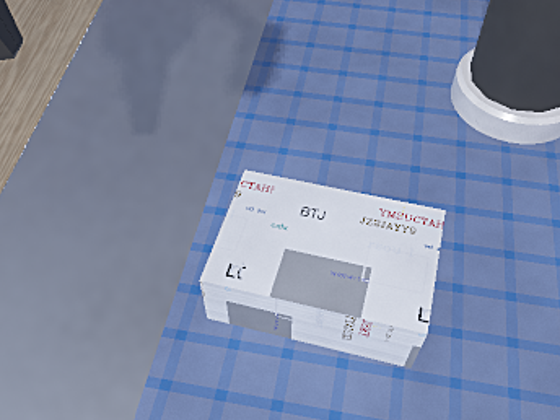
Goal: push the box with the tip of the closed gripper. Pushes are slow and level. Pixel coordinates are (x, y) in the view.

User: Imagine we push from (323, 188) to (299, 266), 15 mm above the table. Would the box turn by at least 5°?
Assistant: Yes.
